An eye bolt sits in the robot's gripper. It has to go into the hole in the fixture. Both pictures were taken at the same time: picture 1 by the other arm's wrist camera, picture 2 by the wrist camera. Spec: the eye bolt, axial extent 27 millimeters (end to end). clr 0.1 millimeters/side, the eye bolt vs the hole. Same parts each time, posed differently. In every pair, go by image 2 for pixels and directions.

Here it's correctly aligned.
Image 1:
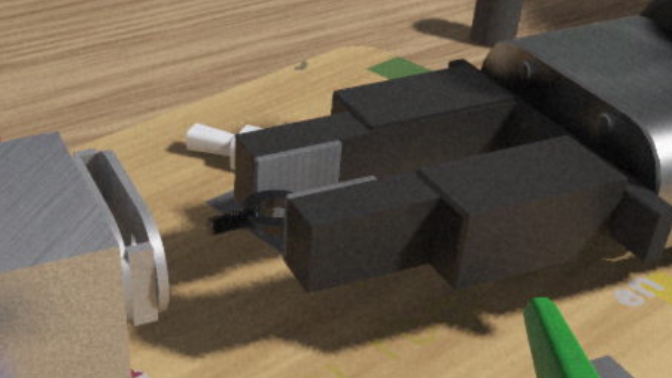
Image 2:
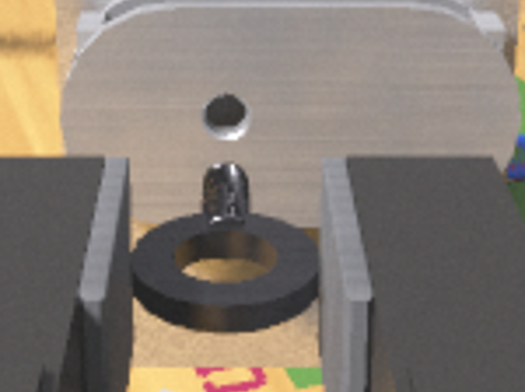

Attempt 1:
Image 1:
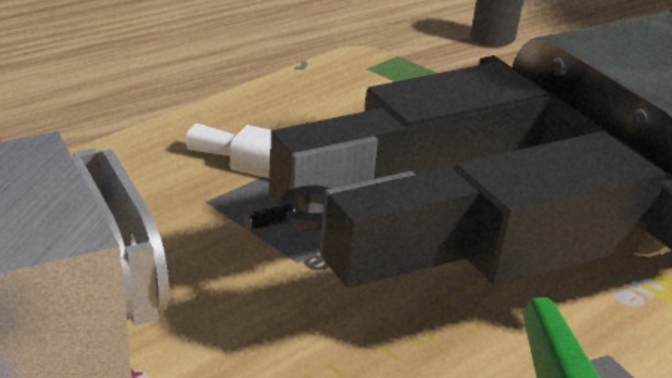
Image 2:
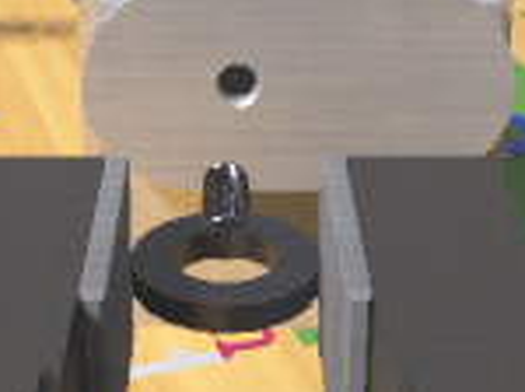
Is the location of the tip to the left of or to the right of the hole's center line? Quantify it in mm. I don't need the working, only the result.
Left, 1.5 mm
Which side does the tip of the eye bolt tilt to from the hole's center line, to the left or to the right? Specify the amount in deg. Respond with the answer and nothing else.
0°
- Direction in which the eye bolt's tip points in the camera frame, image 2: [0.00, -0.31, 0.95]

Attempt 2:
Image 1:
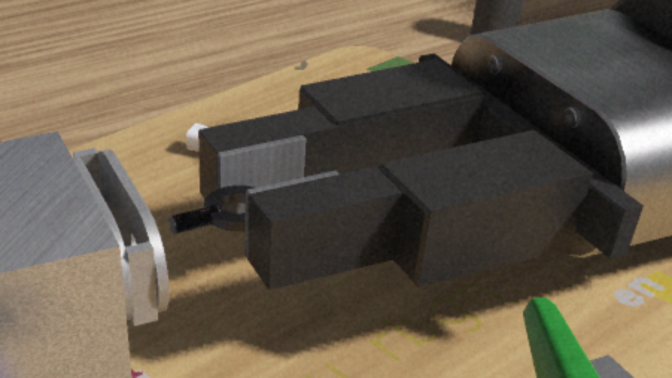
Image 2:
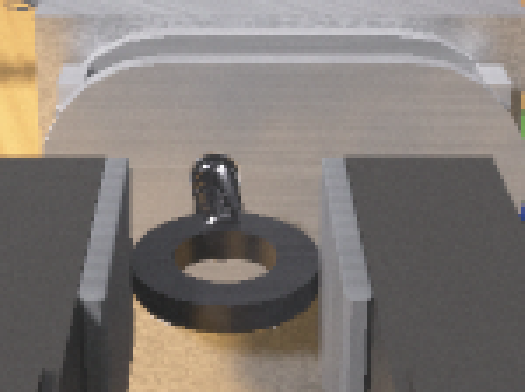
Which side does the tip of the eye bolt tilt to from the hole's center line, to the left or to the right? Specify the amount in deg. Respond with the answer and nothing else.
Left, 3°
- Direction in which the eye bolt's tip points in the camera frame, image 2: [-0.06, -0.30, 0.95]

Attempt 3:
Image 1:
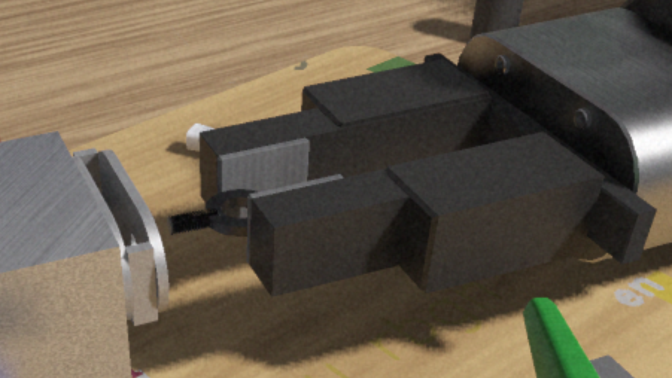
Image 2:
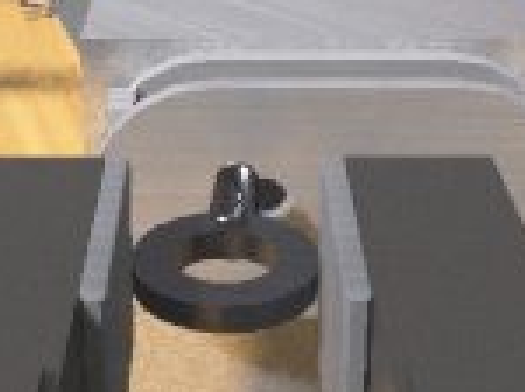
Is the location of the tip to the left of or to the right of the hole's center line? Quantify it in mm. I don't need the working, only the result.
Left, 2.9 mm
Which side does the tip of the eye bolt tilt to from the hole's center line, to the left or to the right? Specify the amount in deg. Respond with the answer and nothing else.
Right, 4°
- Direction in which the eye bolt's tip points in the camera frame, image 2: [0.07, -0.31, 0.95]

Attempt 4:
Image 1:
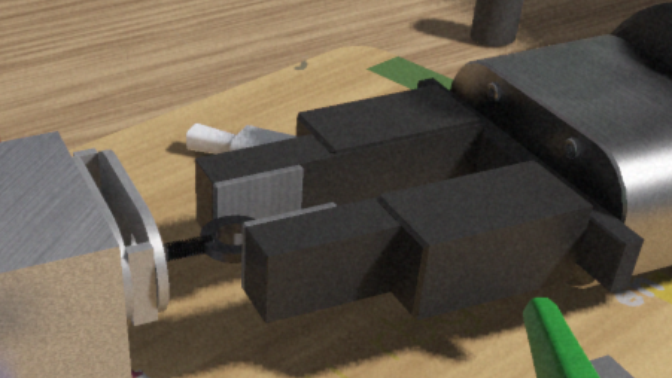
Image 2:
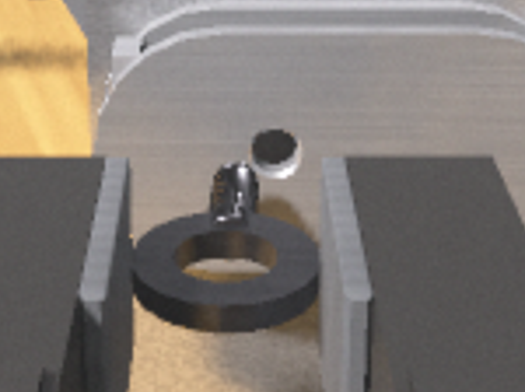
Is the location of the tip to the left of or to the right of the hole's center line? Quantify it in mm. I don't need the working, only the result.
Left, 4.3 mm
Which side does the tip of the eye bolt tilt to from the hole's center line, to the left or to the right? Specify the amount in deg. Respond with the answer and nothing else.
Right, 3°
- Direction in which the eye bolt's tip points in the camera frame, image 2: [0.06, -0.31, 0.95]
